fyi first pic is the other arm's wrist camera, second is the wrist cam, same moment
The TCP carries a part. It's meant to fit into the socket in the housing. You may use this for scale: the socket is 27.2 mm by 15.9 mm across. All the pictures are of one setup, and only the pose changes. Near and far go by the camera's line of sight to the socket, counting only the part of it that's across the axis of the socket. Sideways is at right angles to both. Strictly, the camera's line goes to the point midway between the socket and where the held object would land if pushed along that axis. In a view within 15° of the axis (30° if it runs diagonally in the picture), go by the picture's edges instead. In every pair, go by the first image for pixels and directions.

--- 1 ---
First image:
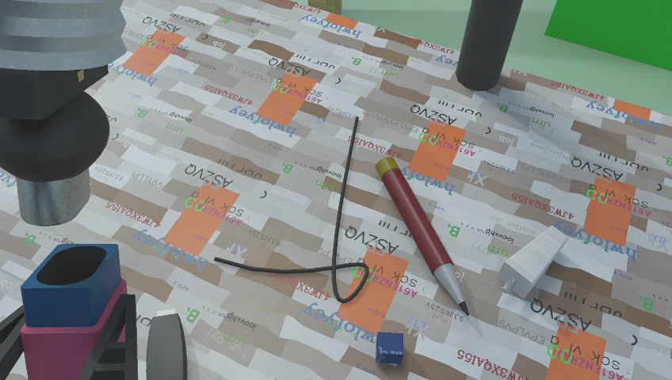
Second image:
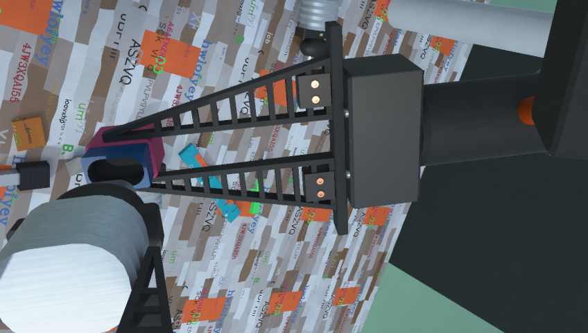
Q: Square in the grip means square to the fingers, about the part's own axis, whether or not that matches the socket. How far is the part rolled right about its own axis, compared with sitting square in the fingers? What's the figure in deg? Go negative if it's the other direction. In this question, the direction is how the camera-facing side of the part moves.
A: 5
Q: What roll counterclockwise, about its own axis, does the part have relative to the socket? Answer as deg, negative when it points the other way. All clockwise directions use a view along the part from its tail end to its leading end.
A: -1
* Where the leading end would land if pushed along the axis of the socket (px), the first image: [64, 264]
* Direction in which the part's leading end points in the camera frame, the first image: [-0.10, 0.92, 0.38]

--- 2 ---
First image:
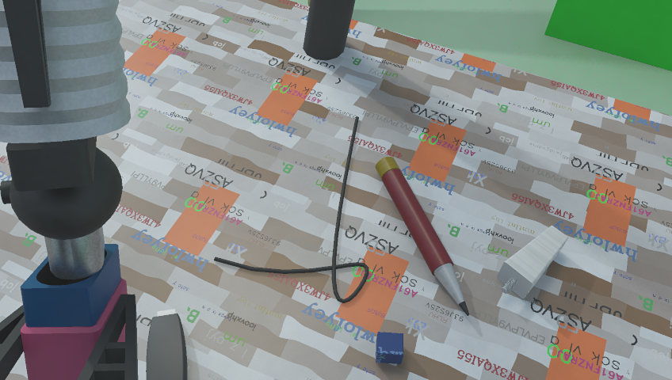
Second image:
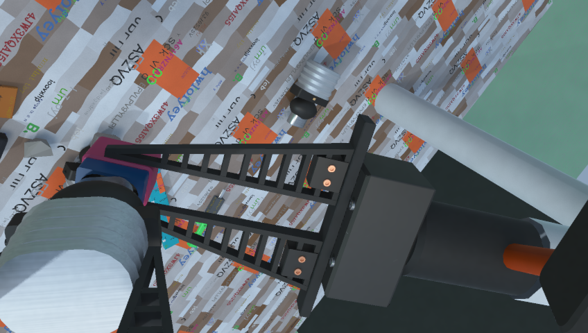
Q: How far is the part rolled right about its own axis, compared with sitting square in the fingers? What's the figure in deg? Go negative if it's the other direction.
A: 0
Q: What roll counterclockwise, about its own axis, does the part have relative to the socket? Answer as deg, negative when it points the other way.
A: 14
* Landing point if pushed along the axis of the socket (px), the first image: [79, 261]
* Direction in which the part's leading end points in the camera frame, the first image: [-0.04, 0.91, 0.41]

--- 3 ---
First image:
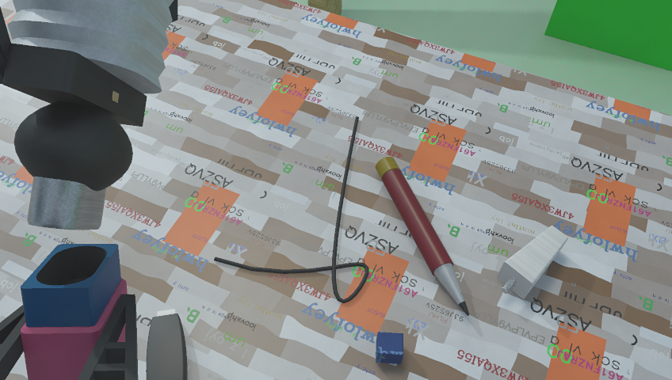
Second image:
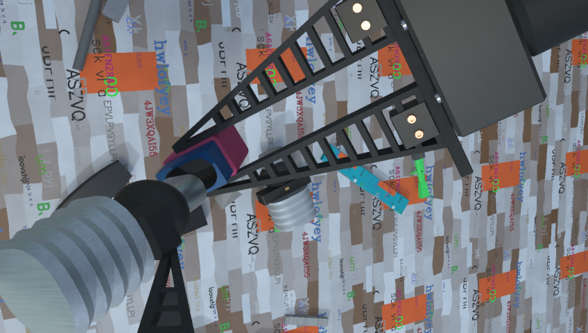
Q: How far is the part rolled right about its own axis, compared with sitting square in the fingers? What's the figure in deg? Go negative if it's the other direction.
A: 25
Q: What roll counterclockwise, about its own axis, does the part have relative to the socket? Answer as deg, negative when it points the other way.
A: -8
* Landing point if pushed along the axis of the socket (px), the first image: [70, 267]
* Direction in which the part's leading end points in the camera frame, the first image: [-0.13, 0.99, -0.05]

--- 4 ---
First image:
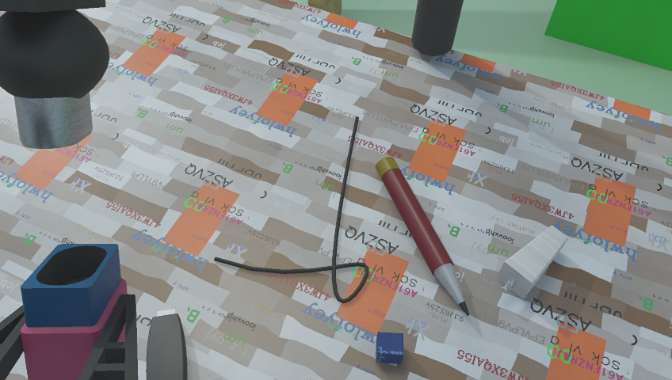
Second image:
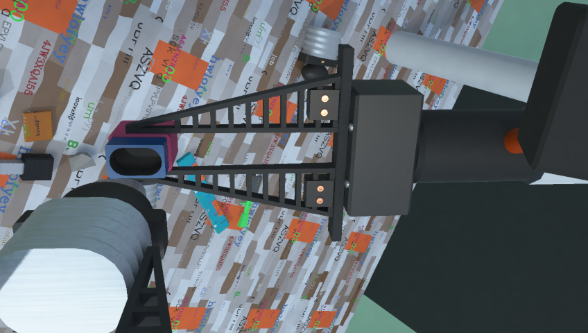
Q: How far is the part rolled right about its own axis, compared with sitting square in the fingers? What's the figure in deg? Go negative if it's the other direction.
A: 0
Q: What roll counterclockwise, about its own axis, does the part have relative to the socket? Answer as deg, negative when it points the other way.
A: 0
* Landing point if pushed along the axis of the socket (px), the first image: [73, 264]
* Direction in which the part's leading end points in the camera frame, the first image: [-0.04, 0.95, 0.31]

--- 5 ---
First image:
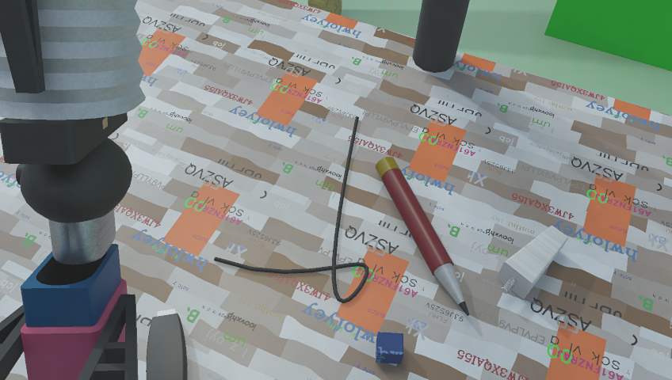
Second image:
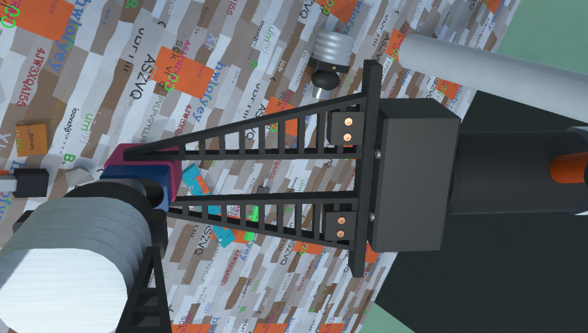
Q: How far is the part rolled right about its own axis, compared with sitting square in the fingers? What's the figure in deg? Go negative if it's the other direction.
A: 0
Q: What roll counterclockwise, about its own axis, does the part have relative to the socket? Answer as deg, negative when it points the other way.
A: 0
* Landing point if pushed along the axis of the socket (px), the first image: [87, 254]
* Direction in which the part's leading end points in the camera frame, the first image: [-0.04, 0.95, 0.32]

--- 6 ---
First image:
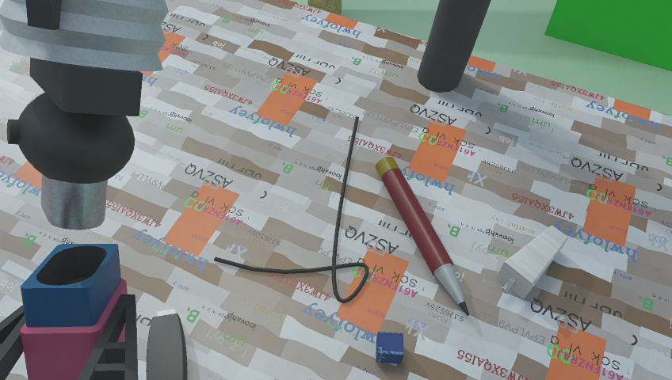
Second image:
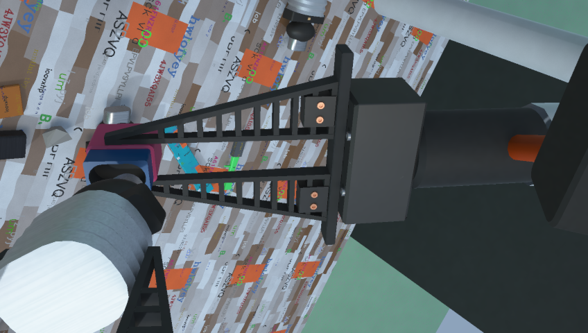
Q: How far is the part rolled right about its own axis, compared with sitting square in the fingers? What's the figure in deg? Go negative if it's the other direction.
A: 29
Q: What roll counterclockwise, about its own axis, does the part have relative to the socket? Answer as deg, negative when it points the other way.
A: 29
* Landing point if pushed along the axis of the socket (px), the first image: [78, 269]
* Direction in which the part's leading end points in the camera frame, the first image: [-0.17, 0.95, 0.26]
